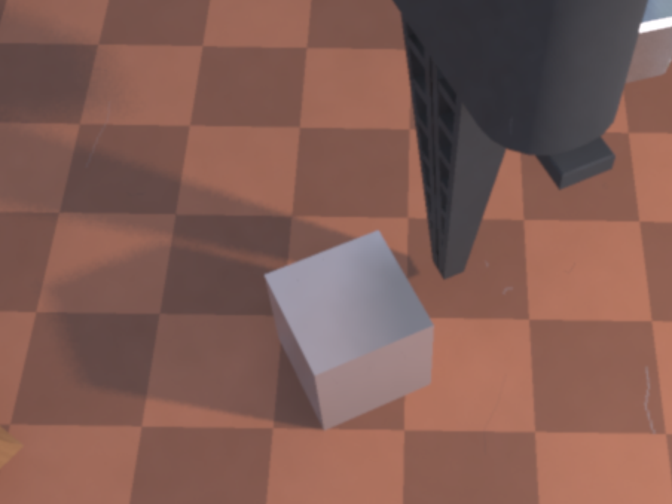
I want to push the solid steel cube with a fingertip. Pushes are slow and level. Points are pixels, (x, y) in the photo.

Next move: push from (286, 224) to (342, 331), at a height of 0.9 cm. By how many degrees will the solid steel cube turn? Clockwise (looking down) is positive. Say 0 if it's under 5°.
0
